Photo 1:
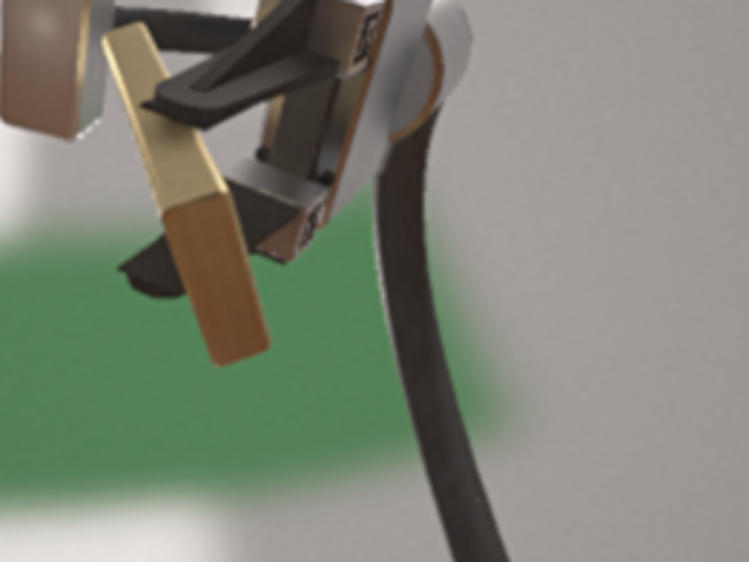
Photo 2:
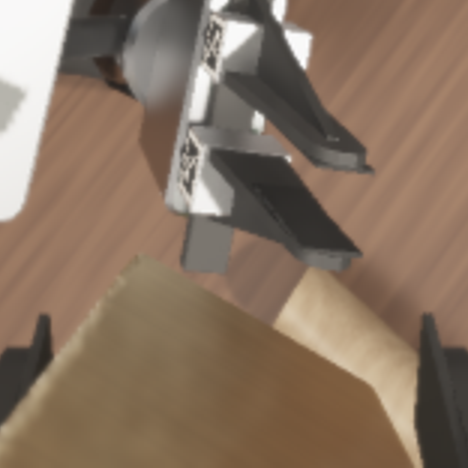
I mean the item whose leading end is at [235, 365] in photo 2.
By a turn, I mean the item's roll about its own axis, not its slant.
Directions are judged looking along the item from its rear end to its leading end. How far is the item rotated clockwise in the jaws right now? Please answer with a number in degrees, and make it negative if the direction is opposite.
25

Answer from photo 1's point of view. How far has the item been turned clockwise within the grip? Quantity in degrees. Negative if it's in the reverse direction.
-25

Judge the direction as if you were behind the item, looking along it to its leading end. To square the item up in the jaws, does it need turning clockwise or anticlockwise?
anticlockwise

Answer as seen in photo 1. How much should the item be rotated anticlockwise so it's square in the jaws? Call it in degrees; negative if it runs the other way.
-25
